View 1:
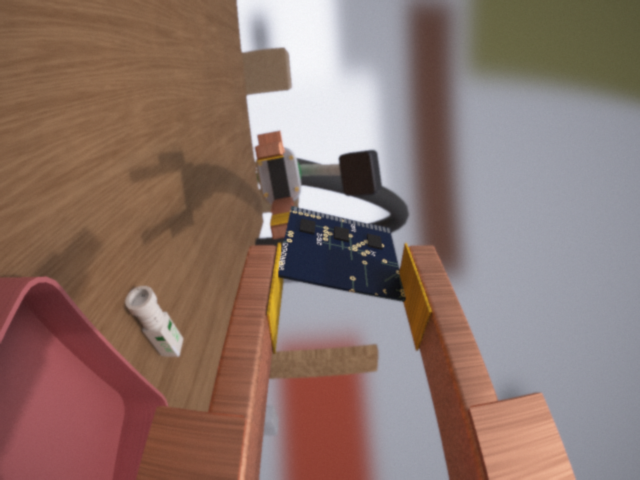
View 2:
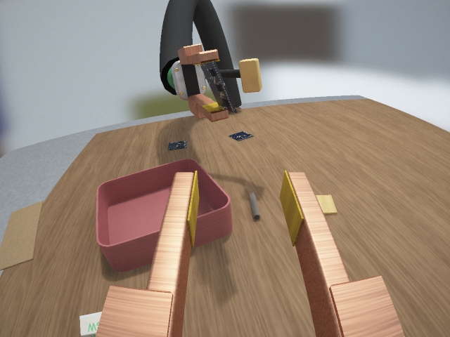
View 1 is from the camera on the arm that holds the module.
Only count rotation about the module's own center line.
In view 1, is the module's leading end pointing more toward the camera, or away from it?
Away
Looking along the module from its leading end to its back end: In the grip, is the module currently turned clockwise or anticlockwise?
Anticlockwise
